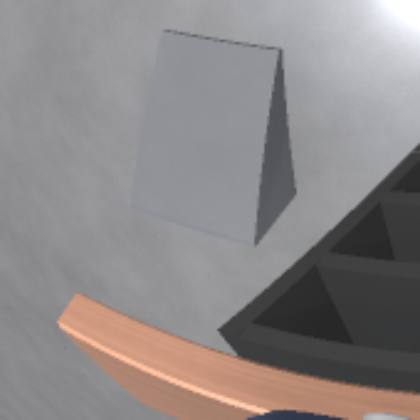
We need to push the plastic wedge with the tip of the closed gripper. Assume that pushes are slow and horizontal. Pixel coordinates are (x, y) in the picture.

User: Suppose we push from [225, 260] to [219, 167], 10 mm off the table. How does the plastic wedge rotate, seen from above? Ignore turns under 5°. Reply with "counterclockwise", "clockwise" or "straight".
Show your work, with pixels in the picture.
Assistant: In the picture, it goes mostly up.
The center of mass is at [213, 147]. Projected to the push's height, it's at [219, 142].
The push's line passes through the center of mass.
Pushing up, through the center of mass, slides it with almost no turn.
Answer: straight
